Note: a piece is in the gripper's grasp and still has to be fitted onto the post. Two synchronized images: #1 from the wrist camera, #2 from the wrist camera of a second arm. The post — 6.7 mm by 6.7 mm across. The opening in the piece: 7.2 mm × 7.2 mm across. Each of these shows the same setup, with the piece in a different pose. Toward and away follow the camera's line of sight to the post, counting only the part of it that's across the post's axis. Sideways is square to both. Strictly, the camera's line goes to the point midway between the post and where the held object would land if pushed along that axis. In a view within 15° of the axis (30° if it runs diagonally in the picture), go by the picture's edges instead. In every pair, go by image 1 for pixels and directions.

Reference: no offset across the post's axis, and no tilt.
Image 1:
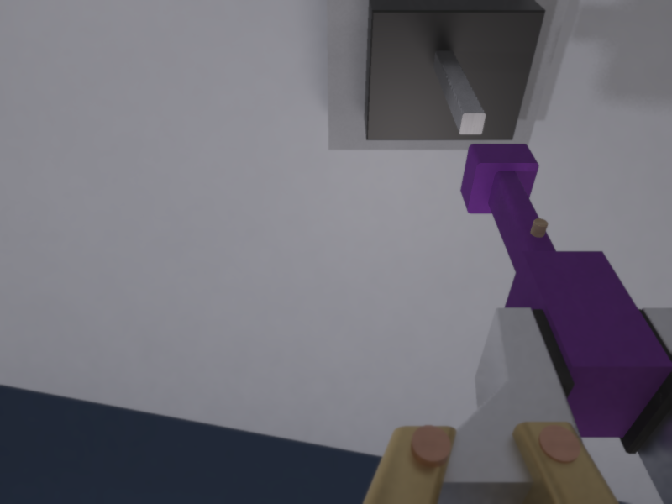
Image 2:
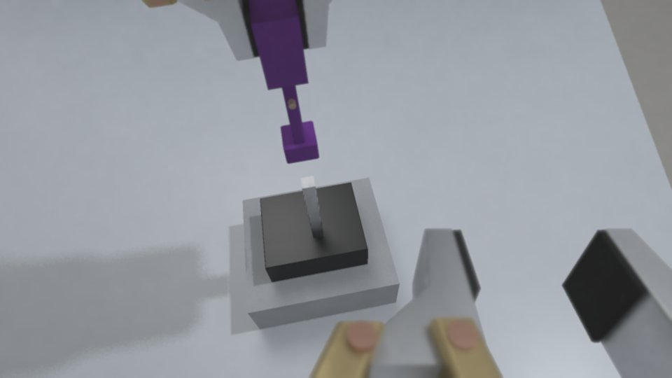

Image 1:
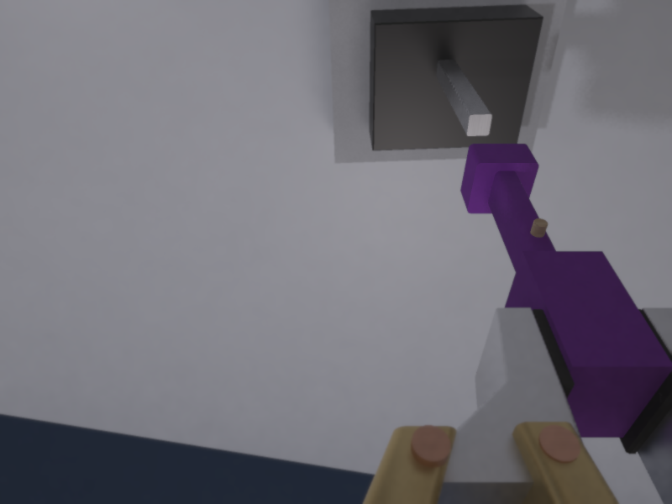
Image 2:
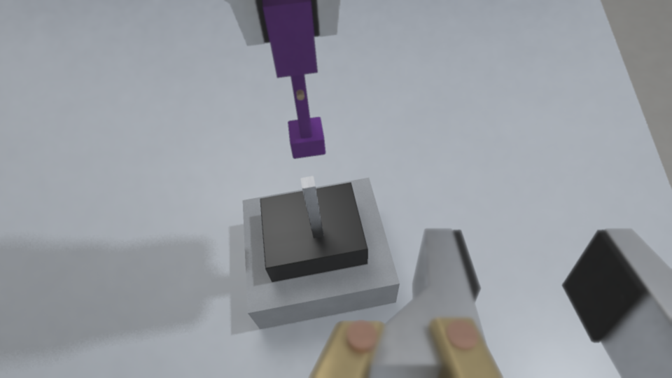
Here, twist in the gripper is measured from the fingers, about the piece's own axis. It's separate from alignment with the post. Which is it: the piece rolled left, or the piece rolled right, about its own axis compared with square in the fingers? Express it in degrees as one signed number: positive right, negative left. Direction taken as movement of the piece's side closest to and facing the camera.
0
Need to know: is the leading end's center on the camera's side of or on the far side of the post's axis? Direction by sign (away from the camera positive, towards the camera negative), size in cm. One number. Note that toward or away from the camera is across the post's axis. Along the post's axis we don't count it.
-0.19
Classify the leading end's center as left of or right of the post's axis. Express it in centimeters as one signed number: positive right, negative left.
-0.26
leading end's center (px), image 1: (492, 168)
